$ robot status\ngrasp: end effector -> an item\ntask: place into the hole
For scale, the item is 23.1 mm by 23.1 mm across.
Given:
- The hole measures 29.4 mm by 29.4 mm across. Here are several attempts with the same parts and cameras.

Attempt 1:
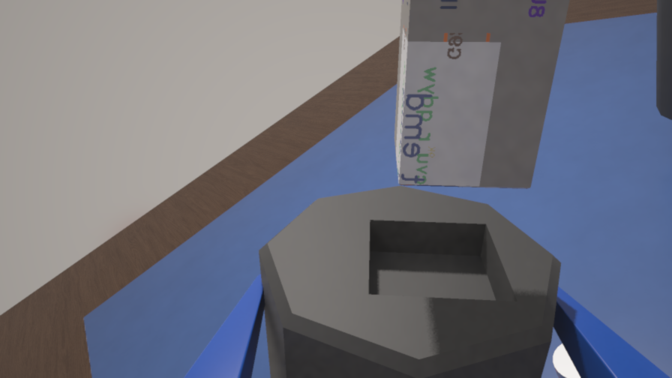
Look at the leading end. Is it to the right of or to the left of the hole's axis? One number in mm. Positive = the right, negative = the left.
2
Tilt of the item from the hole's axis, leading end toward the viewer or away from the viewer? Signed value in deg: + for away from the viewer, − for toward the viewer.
0
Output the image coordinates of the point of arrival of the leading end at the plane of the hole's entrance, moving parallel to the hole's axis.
x=442, y=259
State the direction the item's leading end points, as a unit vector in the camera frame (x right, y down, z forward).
[0.01, 0.89, 0.46]
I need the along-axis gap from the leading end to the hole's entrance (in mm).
24 mm

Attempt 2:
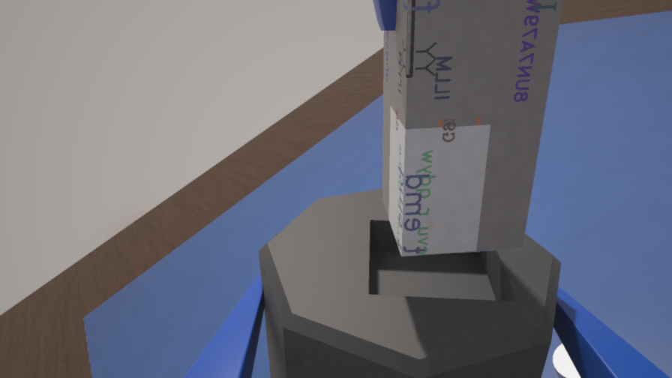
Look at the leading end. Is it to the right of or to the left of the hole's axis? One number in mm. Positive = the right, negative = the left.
2
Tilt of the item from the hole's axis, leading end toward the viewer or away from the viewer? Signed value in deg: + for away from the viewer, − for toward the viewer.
-1
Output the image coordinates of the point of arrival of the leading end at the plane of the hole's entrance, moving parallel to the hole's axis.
x=440, y=264
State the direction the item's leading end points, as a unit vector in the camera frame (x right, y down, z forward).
[0.04, 0.90, 0.44]
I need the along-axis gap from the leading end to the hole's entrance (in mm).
11 mm

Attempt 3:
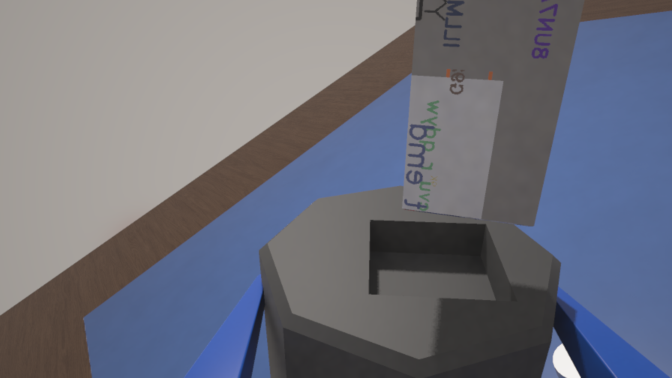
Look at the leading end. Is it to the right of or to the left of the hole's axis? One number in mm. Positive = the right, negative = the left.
5
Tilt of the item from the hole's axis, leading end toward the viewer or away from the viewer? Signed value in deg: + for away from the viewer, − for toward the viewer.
0
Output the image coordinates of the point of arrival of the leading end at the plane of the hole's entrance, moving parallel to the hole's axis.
x=457, y=265
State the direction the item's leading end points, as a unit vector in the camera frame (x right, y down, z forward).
[0.00, 0.89, 0.46]
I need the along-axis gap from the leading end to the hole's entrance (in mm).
19 mm

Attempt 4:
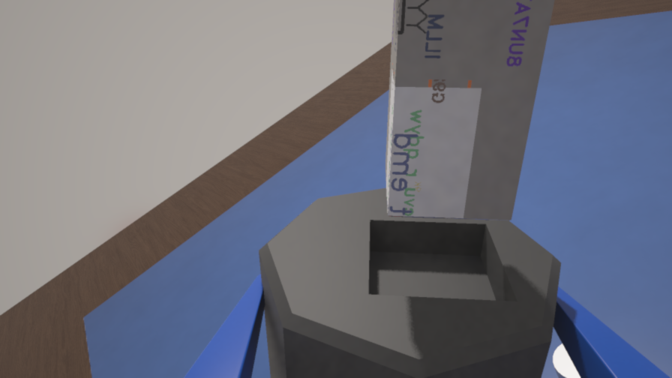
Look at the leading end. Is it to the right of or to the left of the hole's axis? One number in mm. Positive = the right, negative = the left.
0
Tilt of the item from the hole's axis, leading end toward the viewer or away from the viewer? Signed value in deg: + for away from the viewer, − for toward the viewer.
0
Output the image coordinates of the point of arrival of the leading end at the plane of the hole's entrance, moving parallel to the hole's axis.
x=433, y=255
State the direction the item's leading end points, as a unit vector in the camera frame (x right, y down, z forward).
[0.00, 0.89, 0.46]
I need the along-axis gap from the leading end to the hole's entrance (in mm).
16 mm

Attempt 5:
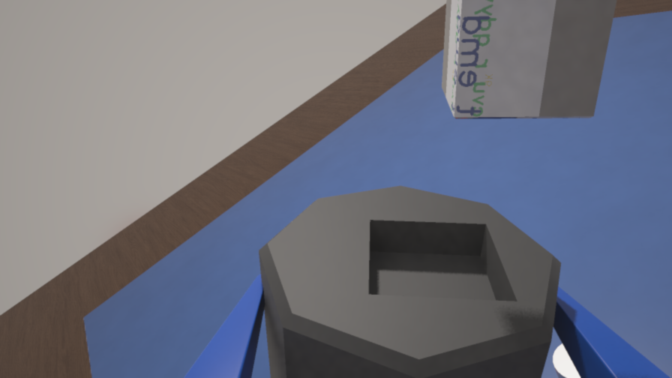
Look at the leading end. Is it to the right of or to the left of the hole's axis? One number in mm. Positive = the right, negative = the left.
10
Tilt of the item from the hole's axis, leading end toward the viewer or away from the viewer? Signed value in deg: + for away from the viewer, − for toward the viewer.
-1
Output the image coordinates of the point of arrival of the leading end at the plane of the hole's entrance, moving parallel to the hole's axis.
x=482, y=252
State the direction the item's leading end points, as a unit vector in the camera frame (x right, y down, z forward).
[0.04, 0.91, 0.42]
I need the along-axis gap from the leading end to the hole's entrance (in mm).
36 mm

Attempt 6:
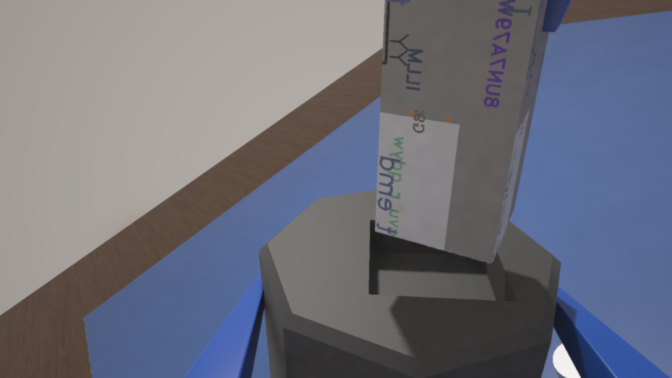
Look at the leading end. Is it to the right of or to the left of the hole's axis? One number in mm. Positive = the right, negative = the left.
2
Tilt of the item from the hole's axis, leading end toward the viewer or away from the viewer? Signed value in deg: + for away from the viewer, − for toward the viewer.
0
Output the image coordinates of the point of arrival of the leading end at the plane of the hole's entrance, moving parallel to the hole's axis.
x=442, y=263
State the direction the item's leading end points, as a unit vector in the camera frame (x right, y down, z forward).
[0.00, 0.89, 0.46]
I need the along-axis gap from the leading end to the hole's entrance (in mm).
11 mm

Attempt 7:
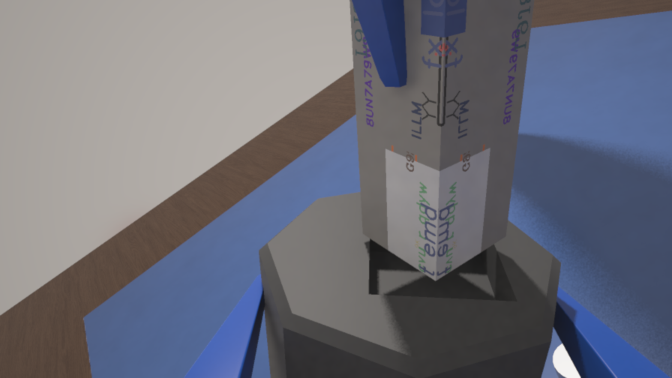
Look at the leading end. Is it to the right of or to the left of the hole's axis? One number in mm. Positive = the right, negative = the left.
-1
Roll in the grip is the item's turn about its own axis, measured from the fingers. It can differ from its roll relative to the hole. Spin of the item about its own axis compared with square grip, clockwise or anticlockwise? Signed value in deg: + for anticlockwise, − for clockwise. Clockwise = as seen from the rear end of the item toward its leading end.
-5
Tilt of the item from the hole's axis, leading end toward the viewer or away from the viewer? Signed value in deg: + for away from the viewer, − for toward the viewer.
2
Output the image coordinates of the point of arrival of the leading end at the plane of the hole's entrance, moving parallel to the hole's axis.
x=431, y=244
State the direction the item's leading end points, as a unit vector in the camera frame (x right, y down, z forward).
[0.07, 0.88, 0.48]
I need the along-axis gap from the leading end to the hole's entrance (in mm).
2 mm

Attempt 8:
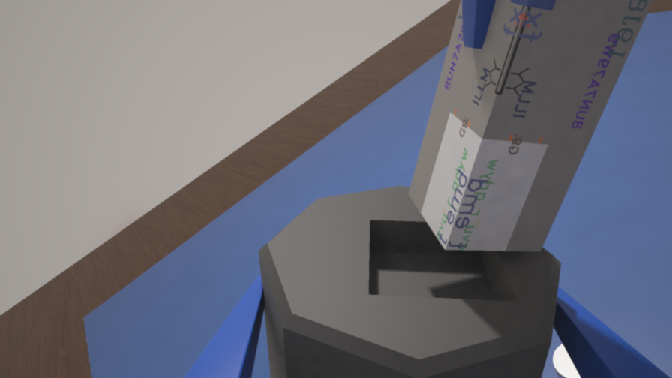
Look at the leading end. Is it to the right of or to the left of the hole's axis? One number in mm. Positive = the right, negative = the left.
7
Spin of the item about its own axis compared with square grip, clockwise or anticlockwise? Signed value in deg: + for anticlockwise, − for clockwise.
0
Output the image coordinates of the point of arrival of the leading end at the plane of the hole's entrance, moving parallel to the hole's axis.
x=467, y=239
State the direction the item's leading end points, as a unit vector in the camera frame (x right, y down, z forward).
[-0.16, 0.87, 0.46]
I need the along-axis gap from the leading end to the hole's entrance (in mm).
5 mm
